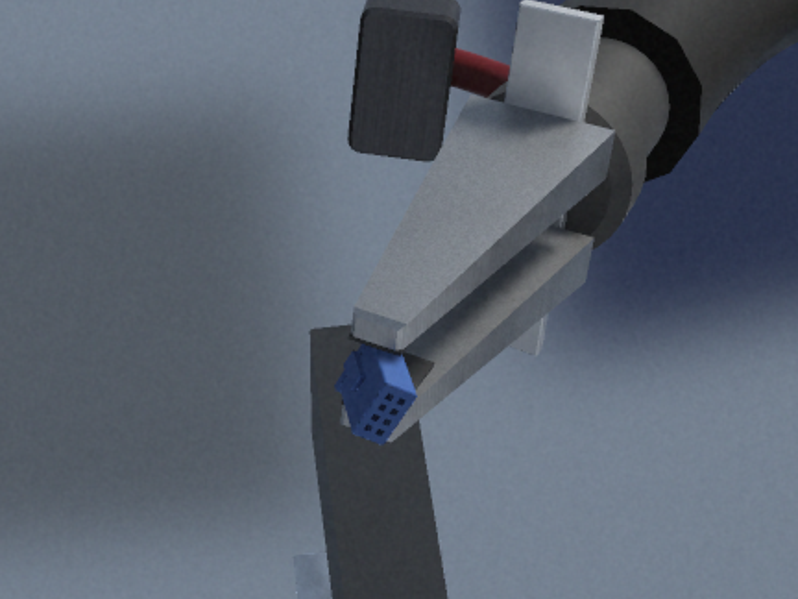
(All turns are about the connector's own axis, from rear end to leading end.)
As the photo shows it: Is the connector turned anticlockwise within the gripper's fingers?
No

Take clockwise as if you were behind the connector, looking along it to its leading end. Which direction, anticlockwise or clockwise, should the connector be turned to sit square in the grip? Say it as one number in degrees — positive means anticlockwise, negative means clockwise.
-24.9

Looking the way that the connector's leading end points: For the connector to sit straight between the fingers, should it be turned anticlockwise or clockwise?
Clockwise

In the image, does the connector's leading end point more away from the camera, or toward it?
Toward

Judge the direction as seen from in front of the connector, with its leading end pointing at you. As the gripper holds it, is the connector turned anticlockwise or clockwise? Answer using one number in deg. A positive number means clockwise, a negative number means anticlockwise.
+24.9
